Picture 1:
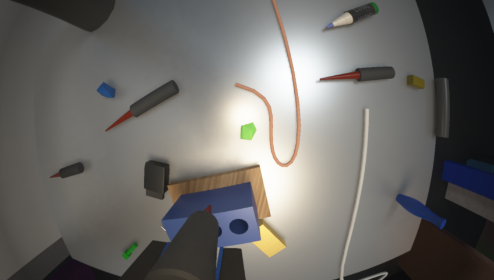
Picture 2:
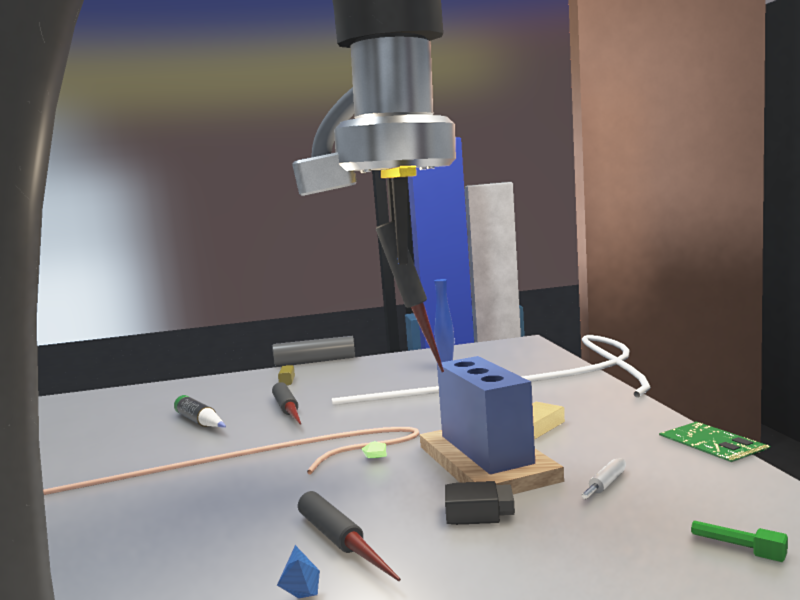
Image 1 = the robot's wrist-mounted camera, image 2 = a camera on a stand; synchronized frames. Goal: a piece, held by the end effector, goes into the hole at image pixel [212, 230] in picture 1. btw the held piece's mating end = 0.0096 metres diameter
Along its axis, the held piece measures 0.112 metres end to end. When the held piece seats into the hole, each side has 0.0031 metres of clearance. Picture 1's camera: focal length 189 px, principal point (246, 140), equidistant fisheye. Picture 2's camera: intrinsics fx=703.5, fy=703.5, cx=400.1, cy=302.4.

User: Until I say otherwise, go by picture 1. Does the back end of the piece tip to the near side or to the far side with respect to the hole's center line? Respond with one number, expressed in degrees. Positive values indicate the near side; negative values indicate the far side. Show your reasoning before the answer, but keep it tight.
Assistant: Tip at (209, 205)
50 mm back along its center line: (203, 224)
If it were straight, that would be at (194, 245)
The difference has a component of 20.6 px to the near side
At about 1.42 px/mm, that's 20.6 / 1.42 = 14.5 mm
Its back end leans asin(14.5 / 50) = 17° that way, so its tip points to the far side
Answer: 17

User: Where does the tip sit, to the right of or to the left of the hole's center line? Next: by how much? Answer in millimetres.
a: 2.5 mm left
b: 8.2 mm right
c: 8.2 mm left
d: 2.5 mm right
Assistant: c

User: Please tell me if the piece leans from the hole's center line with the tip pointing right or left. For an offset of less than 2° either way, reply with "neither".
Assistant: neither

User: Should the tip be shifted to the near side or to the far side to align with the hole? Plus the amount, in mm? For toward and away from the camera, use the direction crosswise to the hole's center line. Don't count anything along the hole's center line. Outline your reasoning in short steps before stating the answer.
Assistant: Picture 1: tip at (209, 205), hole at (212, 230)
Picture 2: tip at (442, 372), hole at (477, 371)
Let g be the gap along the axis, d the offset away from picture 1's camera, and s the offset to the right in picture 1
s ≈ -8.2 mm
In picture 1 it looks -18.3 mm out along the axis: 0.59 g + 0.81 d + 0.03 s = -18.3
In picture 2 it looks 0.7 mm out along the axis: 0.96 g - 0.03 d + 0.28 s = 0.7
Solving: g = 2.4 mm, d = -24.0 mm
Answer: Far side, 24.0 mm
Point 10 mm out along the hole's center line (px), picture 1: (210, 237)
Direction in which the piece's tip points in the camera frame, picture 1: [-0.12, 0.15, 0.98]
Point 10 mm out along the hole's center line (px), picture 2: (476, 357)
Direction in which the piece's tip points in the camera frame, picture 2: [0.36, 0.93, 0.09]
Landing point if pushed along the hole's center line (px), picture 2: (443, 375)
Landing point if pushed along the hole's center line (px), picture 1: (210, 204)

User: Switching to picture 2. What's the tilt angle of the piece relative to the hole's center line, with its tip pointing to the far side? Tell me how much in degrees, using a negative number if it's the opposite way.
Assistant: -4

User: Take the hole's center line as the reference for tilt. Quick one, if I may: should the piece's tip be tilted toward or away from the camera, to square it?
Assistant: Away

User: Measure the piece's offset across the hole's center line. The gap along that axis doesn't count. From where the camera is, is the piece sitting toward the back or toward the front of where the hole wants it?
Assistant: front
